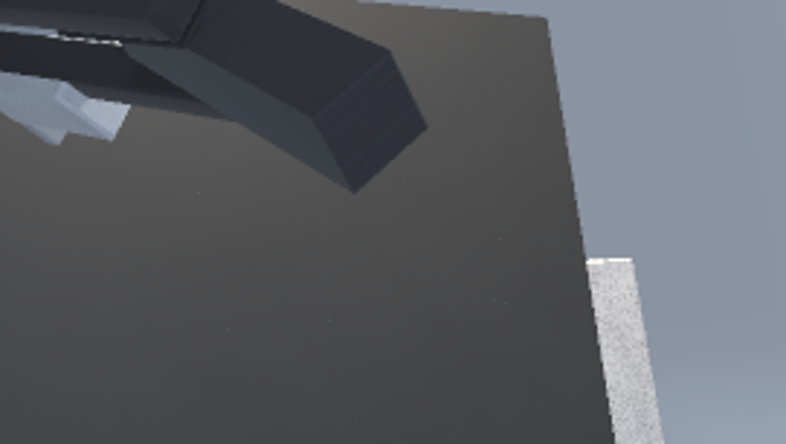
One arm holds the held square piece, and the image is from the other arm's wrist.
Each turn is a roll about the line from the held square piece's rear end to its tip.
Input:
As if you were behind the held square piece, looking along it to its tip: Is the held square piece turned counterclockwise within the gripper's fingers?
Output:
yes
